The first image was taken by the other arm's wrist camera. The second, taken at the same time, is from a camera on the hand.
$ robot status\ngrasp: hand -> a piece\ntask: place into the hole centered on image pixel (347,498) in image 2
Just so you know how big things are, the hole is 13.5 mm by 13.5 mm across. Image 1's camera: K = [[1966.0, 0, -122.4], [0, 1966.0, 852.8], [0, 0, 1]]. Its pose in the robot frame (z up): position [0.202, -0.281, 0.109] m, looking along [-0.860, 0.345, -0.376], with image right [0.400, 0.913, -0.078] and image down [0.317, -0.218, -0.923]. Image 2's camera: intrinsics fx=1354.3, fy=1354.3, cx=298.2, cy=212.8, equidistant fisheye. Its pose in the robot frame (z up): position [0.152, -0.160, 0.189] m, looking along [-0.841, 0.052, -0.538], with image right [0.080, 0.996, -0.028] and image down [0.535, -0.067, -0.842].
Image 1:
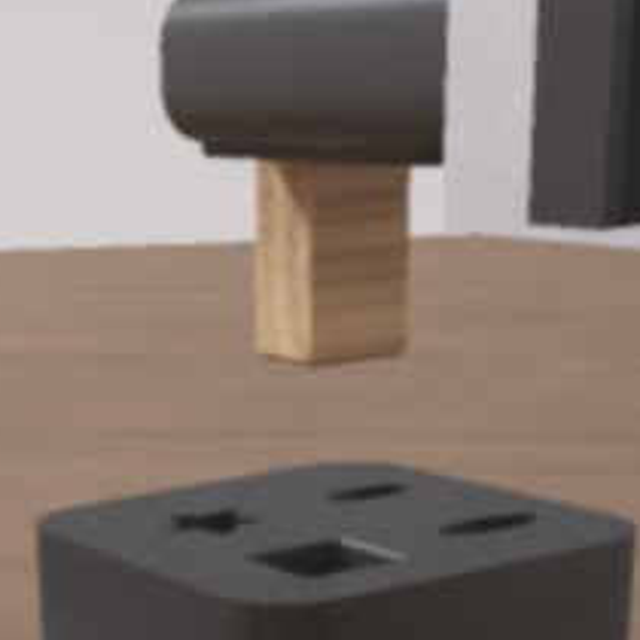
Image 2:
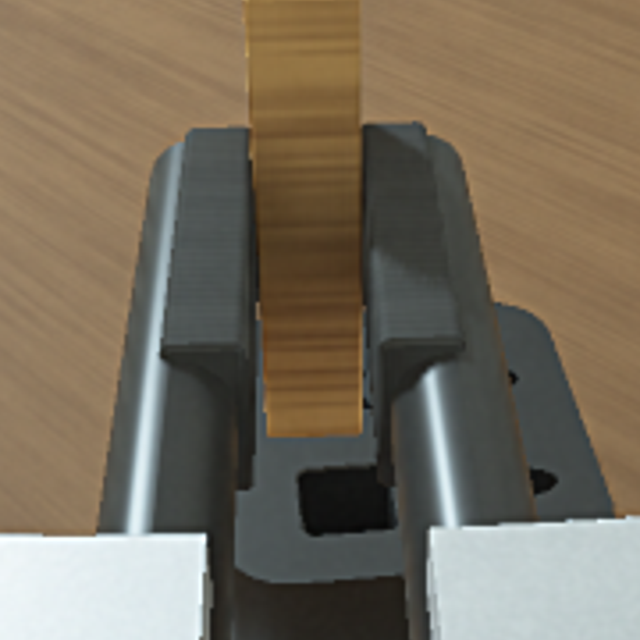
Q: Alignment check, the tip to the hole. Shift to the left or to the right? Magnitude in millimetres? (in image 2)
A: 4.3 mm right
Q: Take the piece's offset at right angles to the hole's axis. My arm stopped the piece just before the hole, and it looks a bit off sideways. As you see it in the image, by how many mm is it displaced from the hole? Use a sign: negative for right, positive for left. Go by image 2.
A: +4.3 mm
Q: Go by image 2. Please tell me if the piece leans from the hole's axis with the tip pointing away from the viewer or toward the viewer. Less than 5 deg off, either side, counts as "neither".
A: neither
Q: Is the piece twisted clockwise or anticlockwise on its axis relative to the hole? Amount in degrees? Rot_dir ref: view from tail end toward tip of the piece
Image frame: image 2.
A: 4 deg clockwise
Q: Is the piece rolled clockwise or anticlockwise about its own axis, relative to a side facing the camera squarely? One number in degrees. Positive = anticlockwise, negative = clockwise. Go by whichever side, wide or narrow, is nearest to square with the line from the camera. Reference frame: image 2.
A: 0
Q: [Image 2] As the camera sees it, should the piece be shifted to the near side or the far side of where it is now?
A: the far side
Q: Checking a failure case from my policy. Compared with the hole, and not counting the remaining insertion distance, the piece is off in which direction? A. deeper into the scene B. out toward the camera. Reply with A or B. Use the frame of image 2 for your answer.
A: B
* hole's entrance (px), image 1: [323, 557]
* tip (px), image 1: [330, 357]
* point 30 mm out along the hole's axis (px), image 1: [325, 294]
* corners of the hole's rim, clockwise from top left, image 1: [242, 556], [336, 537], [406, 558], [309, 578]
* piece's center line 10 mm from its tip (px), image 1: [331, 262]
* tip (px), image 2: [313, 410]
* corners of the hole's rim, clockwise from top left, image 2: [297, 470], [387, 463], [399, 527], [304, 535]
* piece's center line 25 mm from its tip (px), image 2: [309, 249]
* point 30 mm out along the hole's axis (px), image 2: [345, 335]
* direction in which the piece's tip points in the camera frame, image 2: [0.03, 0.84, 0.54]
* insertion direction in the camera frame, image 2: [0.03, 0.84, 0.54]
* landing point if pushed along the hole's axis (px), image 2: [317, 541]
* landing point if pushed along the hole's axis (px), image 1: [329, 578]
